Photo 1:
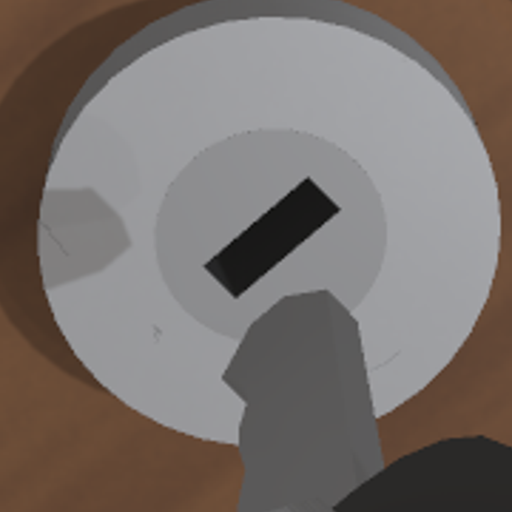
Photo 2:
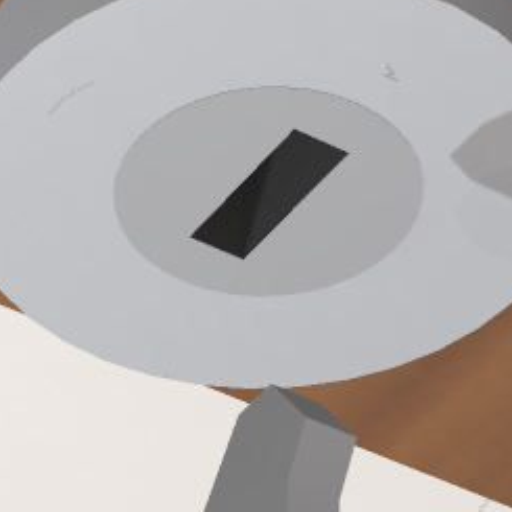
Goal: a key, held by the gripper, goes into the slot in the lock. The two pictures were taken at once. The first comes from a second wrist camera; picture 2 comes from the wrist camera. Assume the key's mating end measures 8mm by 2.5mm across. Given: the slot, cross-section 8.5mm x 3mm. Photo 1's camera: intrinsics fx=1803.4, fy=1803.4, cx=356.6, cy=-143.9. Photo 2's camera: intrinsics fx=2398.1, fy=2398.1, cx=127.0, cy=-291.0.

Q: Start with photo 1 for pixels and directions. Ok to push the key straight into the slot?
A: Yes. It's lined up and straight, so push it straight in.
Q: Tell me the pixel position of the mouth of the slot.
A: (271, 237)
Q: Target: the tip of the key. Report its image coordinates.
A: (282, 325)
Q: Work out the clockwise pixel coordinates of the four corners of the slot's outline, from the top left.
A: (202, 265), (308, 175), (341, 209), (235, 298)
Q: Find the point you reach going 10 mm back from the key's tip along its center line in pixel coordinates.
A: (291, 423)
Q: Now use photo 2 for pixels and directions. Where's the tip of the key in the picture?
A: (279, 408)
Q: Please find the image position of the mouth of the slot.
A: (268, 195)
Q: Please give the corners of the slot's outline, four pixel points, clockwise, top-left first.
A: (294, 127), (349, 152), (243, 259), (189, 236)
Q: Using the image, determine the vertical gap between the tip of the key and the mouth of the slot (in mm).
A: 11
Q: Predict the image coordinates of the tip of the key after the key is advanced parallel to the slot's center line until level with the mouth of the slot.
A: (266, 197)
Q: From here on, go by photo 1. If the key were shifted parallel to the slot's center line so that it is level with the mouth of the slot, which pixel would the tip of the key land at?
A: (273, 235)
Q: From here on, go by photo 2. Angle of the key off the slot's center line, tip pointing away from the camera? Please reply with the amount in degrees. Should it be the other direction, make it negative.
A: 0
